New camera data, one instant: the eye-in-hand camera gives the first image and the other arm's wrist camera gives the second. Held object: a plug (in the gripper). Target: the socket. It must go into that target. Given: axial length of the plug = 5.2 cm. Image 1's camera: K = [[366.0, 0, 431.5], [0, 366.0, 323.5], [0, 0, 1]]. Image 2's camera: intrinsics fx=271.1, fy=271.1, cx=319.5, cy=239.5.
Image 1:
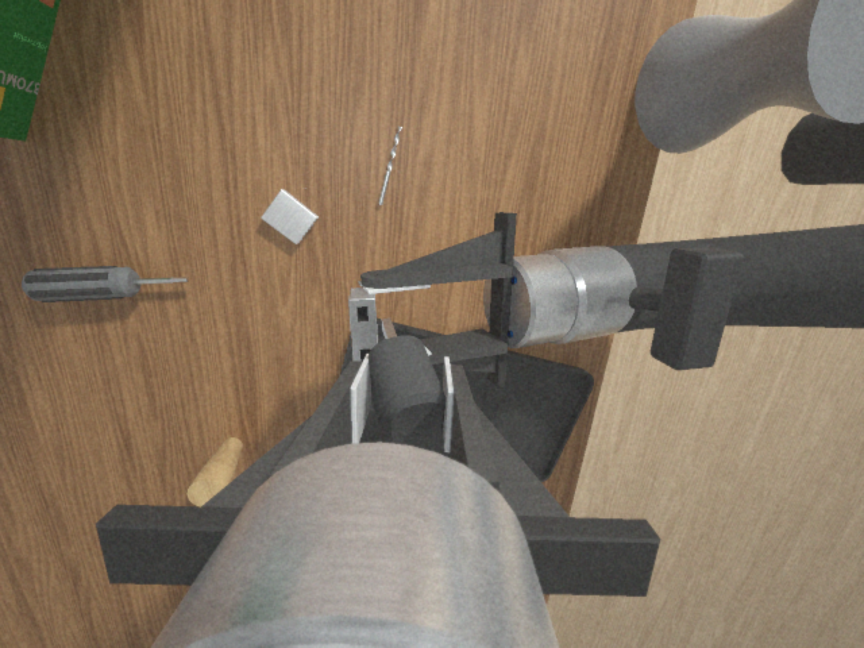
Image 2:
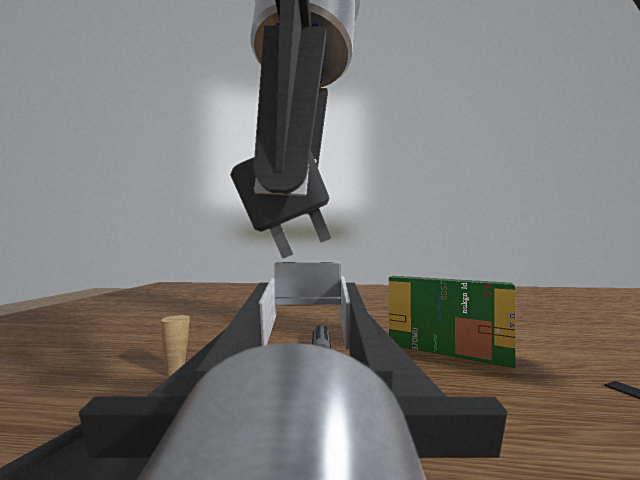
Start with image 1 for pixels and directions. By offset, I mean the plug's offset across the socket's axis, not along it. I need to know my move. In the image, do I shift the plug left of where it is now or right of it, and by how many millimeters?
Left of it, 10.8 mm
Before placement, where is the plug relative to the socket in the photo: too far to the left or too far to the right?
It's too far to the right.
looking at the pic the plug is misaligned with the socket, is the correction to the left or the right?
to the left
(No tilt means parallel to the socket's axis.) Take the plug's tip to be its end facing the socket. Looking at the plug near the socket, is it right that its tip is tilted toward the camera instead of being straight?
Yes
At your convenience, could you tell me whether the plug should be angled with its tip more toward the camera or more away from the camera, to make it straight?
Away
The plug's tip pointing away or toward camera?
toward
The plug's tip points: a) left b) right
a
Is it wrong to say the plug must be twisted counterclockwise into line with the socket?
Yes
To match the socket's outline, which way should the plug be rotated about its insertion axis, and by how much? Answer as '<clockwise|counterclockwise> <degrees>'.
clockwise 2
